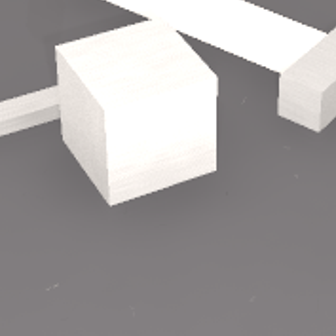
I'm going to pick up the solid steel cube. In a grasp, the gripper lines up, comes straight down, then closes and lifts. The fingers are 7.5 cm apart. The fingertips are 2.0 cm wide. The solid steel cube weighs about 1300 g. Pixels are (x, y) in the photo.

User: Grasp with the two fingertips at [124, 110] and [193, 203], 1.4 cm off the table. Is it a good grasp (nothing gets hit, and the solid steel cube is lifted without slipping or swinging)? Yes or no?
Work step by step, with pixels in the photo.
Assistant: Way in: a finger hits the solid steel cube at [142, 33].
Answer: No
